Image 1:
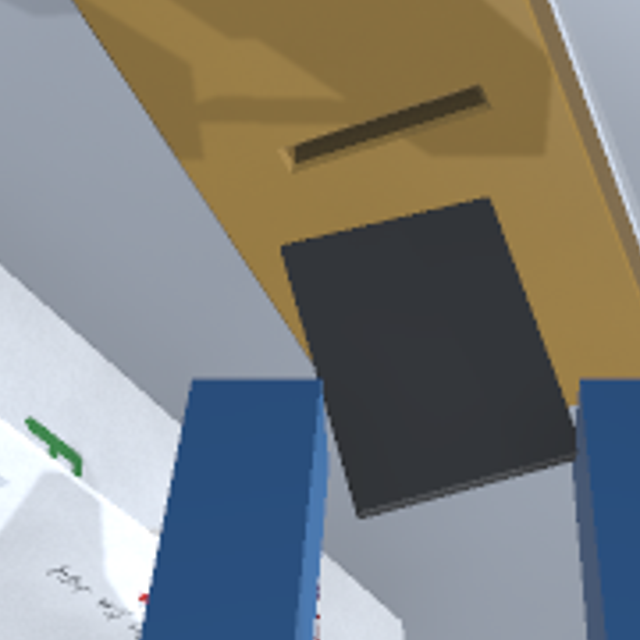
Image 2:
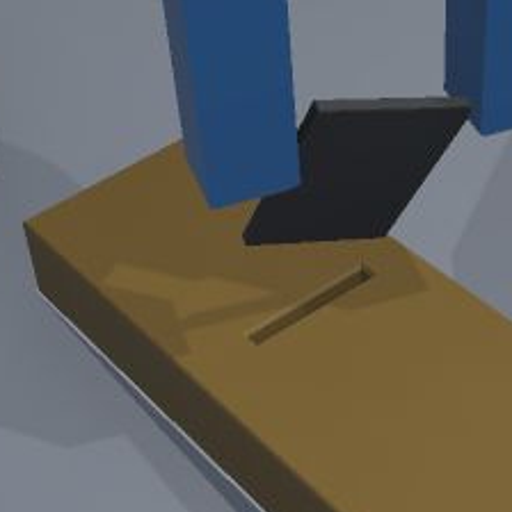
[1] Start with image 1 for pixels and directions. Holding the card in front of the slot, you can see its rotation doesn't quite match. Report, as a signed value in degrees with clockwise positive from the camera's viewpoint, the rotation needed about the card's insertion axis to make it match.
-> -21 degrees

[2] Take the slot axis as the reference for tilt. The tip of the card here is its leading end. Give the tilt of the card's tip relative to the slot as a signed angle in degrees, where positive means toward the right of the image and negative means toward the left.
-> -17°

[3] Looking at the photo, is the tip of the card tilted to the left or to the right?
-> To the left.

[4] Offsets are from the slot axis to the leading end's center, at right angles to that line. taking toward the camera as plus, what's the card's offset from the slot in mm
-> -1.4 mm

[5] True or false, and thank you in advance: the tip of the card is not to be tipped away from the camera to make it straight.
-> False

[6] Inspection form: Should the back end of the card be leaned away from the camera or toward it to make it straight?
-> The back end should be leaned 19° toward the camera.

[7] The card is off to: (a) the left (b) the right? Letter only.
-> b

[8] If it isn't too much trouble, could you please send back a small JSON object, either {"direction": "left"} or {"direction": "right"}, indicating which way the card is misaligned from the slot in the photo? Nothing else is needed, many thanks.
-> {"direction": "right"}

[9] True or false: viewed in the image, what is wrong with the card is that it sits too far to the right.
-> True
